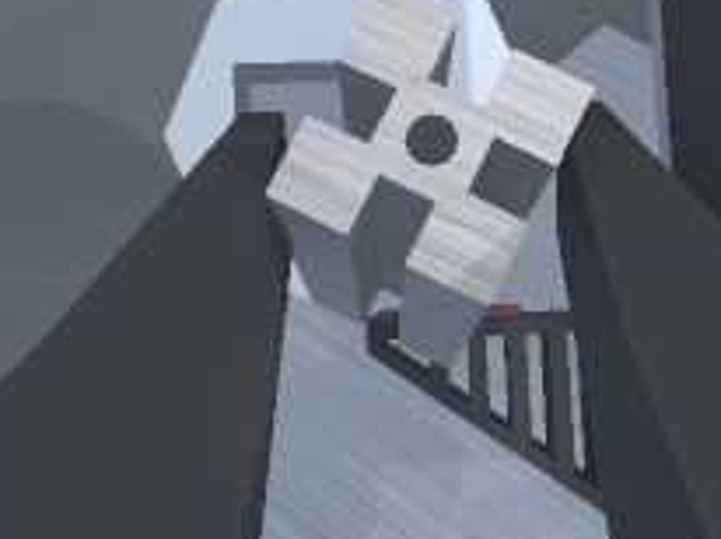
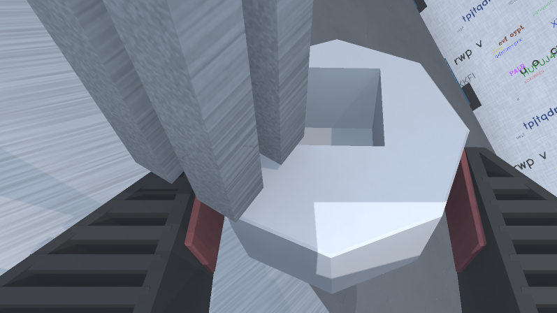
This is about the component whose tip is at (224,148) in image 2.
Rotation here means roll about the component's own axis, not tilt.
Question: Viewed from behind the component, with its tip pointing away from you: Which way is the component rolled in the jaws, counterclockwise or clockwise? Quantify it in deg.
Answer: clockwise, 28°
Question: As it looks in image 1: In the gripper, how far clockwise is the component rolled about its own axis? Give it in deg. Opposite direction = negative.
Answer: 28
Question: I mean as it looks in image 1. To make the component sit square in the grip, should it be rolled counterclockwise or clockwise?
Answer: counterclockwise
